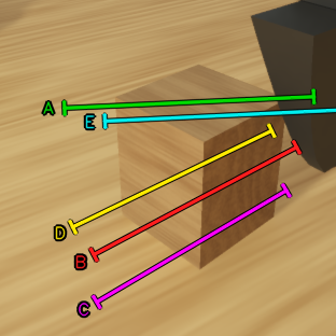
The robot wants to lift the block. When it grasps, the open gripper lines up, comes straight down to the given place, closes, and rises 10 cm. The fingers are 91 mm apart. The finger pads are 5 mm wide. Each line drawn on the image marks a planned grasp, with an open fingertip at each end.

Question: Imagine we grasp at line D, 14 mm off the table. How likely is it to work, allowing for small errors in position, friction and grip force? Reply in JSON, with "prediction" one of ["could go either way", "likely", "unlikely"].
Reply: {"prediction": "likely"}
